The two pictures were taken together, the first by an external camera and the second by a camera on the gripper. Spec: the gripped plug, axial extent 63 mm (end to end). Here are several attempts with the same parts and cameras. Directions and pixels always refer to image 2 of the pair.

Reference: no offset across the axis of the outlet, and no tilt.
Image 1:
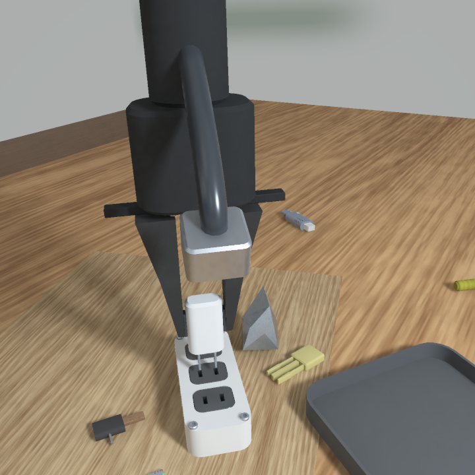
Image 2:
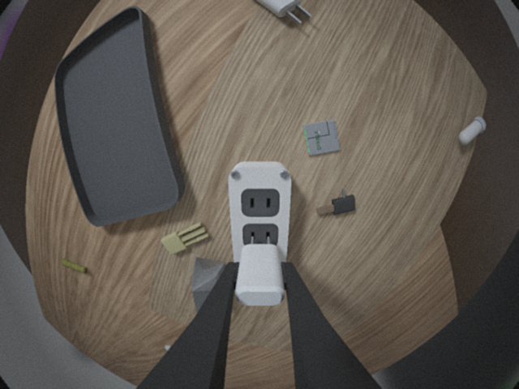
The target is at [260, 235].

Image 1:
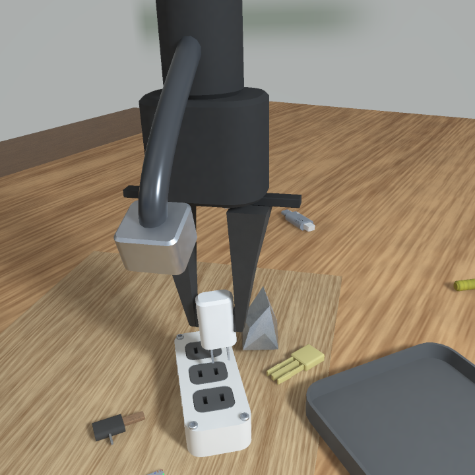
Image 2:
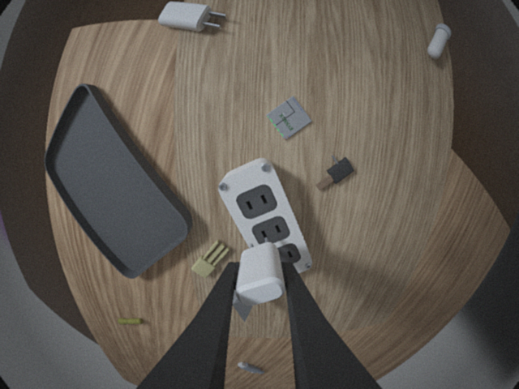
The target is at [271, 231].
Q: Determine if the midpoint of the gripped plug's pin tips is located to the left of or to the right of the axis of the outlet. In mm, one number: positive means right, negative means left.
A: -9.7
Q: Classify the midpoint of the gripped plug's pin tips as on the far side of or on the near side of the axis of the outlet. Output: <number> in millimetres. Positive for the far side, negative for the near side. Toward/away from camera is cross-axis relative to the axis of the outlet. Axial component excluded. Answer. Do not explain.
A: 4.5
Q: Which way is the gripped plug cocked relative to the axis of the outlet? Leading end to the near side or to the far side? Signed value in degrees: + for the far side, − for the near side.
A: 6
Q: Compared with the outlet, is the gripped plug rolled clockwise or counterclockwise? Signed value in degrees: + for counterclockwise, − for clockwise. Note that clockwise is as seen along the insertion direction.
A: -2
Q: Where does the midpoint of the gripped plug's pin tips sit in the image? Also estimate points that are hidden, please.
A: [259, 243]
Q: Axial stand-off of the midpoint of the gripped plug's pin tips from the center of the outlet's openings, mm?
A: 10.6 mm

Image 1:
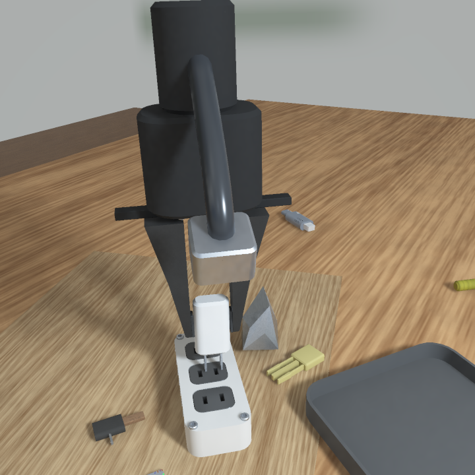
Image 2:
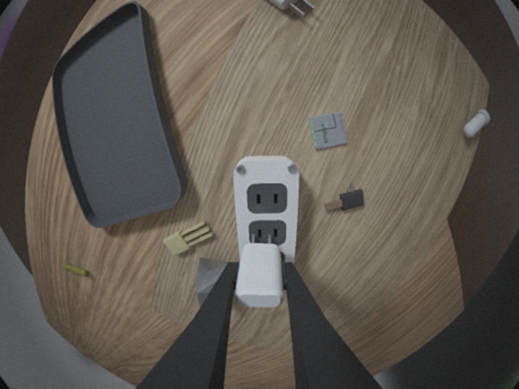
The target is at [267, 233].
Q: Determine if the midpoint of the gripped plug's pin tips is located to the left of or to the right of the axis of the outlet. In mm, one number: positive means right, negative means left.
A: -4.9
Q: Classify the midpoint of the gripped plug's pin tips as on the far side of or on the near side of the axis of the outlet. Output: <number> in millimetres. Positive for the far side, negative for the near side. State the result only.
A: 2.9
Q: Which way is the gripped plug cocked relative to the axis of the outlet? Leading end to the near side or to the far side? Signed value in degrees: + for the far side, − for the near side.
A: -4
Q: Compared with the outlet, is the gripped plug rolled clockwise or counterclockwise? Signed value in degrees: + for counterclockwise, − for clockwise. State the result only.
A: -1
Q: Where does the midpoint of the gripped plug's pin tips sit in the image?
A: [261, 237]
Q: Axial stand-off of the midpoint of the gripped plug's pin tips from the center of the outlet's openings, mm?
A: 0.5 mm

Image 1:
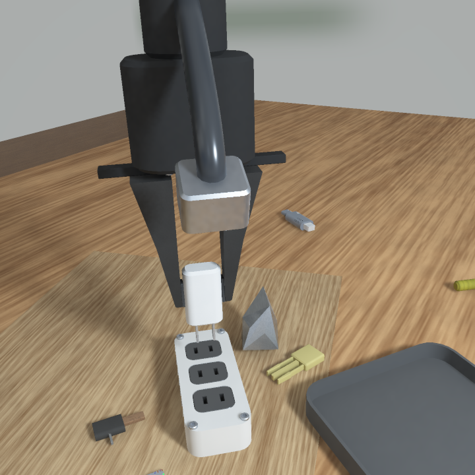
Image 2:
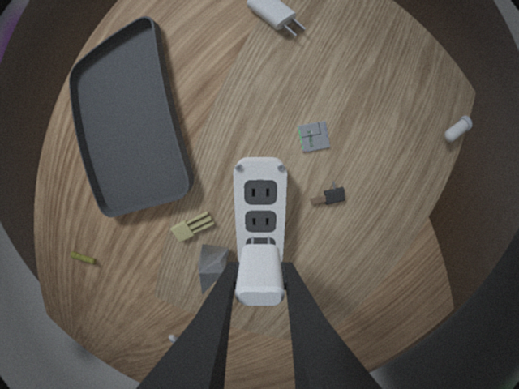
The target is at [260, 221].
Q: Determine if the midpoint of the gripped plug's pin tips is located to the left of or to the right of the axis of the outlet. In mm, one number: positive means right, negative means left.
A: 0.1
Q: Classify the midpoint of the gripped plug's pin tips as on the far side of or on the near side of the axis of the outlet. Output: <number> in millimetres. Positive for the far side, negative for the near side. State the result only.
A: -0.4
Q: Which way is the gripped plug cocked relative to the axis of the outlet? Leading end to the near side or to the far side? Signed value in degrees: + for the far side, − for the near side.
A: 0
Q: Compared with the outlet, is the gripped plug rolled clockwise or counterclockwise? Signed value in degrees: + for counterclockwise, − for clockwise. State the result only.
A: 0
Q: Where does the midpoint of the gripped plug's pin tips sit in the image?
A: [260, 239]
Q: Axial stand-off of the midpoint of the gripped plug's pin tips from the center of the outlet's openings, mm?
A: 32.5 mm

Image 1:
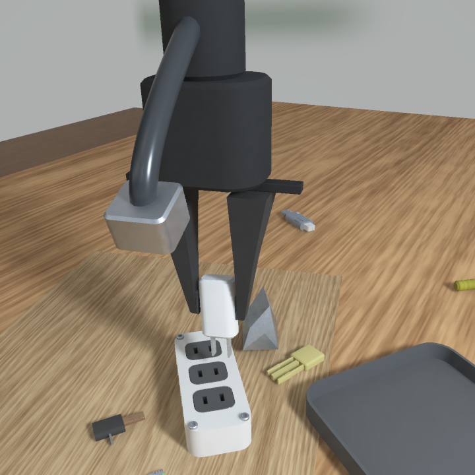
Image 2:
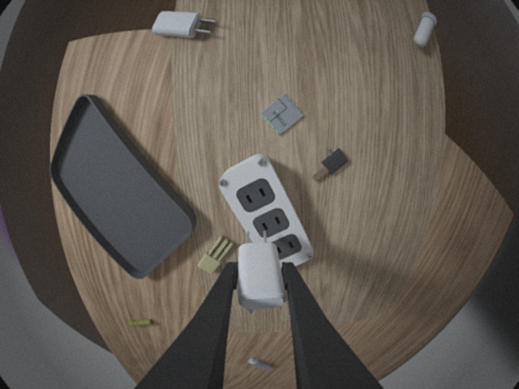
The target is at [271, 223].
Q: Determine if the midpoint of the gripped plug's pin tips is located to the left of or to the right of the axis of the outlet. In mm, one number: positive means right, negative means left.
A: -12.8
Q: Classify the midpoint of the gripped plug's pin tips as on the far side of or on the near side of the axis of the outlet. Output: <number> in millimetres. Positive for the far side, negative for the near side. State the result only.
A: -1.7
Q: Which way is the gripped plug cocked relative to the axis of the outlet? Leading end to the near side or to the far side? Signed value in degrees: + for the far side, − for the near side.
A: -10
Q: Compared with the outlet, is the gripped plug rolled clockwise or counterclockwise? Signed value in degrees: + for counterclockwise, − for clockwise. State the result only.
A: -28
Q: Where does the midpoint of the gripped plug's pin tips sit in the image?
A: [256, 234]
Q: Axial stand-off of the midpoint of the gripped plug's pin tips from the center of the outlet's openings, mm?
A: 20.6 mm
